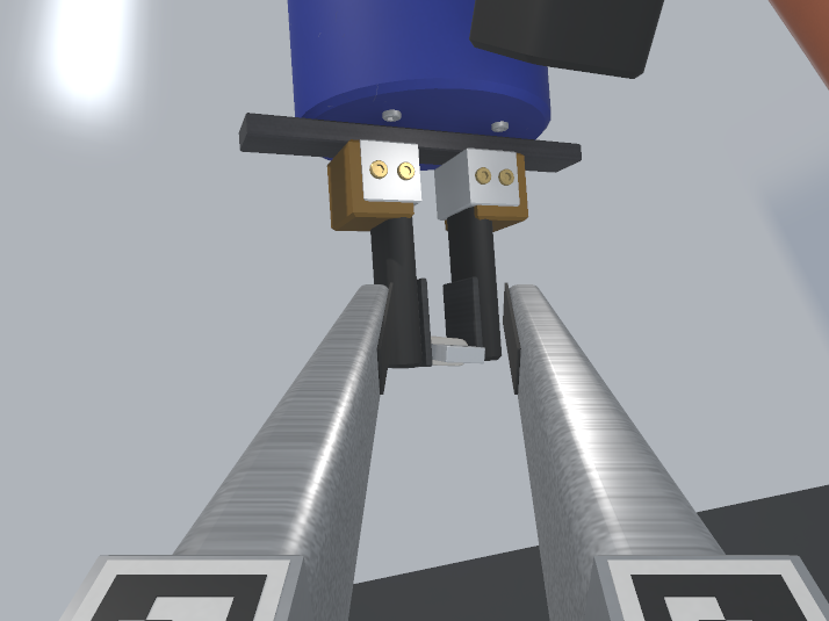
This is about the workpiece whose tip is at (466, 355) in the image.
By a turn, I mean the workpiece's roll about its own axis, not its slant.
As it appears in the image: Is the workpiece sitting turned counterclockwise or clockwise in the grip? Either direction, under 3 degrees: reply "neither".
clockwise

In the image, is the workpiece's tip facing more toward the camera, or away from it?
toward

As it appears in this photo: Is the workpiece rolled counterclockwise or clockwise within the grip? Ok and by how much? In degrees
6 degrees clockwise
